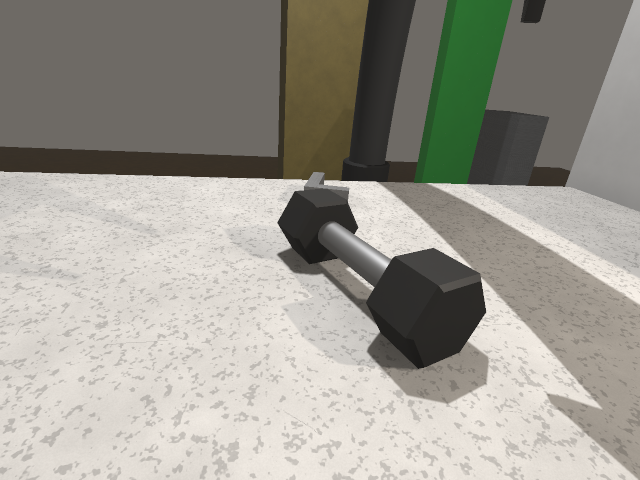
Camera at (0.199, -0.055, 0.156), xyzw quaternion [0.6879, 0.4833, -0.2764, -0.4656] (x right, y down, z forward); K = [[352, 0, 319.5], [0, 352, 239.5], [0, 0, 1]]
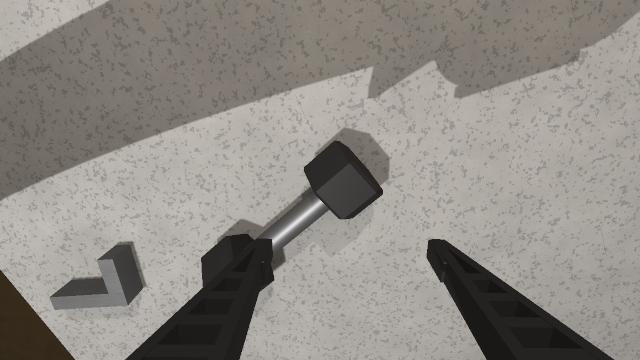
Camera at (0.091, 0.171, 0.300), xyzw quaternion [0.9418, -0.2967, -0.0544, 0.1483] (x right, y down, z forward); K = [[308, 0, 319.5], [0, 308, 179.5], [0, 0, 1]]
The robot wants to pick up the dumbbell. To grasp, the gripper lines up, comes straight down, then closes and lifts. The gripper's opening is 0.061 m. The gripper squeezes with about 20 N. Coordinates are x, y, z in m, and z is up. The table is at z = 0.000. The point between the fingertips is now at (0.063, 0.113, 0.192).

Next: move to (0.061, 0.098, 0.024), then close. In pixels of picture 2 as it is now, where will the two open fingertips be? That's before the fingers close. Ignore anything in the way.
(310, 166) and (375, 166)

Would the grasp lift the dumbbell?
No

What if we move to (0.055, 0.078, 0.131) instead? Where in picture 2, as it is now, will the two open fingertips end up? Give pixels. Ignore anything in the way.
(313, 244) and (412, 244)

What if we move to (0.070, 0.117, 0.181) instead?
(283, 218) and (427, 219)
